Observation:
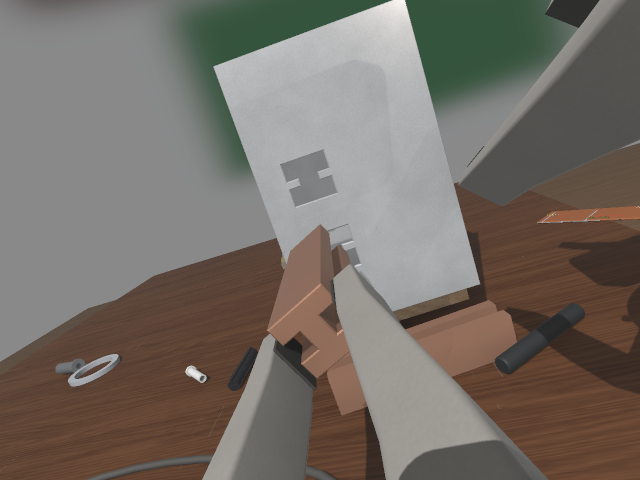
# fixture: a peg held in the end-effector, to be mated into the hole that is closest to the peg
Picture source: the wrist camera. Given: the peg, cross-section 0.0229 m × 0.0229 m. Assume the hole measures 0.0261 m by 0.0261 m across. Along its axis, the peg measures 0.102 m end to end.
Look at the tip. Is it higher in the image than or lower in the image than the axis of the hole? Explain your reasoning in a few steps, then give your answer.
Tip at [319, 252], hole at [334, 251]
Gap along the axis ≈ 21.1 mm
Pushed straight in, it lands at [319, 243]
Its miss has a component of 7.7 px up in the image
Scale that way ≈ 1.58 px/mm
Offset = 7.7 / 1.58 = 4.9 mm
Final answer: higher

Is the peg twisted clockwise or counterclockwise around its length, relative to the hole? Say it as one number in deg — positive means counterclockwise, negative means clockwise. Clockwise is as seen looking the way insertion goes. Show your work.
Across its tip, its midline runs from [304, 264] to [333, 239]
Matched to the hole, that would run from [300, 258] to [337, 245]
So it's rolled about 24° counterclockwise
Final answer: +24
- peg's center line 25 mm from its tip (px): [319, 264]
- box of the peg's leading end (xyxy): [291, 227, 346, 275]
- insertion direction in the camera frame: [0.00, -0.22, 0.98]
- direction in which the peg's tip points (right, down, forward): [0.00, -0.22, 0.98]
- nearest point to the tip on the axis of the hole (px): [335, 260]
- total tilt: 0 deg
